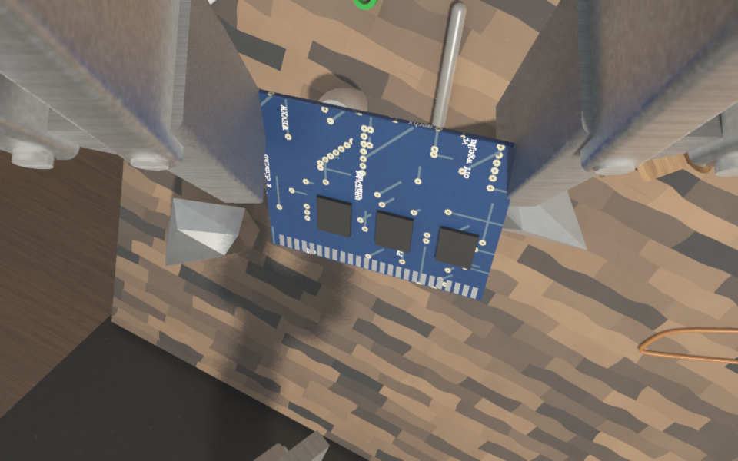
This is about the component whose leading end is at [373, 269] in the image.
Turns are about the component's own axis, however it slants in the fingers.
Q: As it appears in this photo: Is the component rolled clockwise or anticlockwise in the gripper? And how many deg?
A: Clockwise, 17.3 deg

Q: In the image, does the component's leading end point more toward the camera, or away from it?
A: Away

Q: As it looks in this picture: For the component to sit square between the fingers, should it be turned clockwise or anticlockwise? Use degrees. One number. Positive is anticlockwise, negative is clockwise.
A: 17.3
